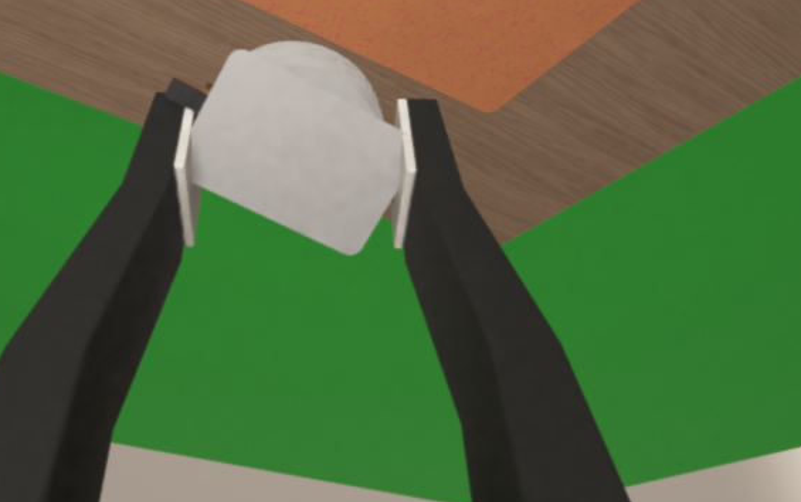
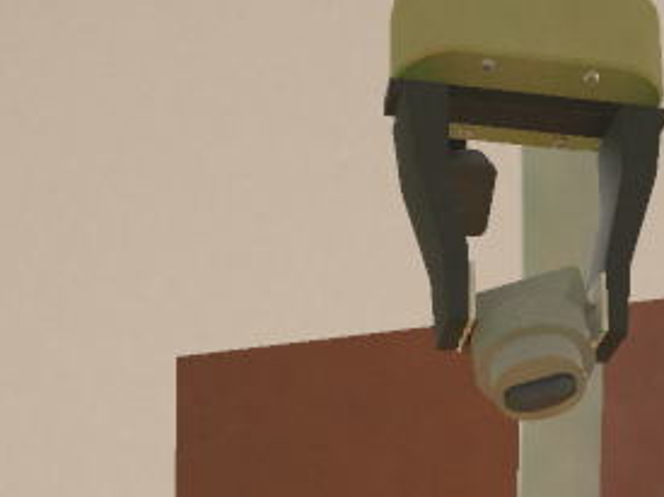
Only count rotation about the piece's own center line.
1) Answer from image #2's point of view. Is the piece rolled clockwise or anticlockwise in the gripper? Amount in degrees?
anticlockwise, 27 degrees

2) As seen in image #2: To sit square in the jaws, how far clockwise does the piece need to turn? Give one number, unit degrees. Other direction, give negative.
27

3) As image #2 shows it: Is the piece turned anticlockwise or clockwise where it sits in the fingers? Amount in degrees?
anticlockwise, 27 degrees

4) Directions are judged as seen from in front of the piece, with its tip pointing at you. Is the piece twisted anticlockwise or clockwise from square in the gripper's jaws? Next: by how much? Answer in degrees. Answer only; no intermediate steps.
anticlockwise, 27 degrees
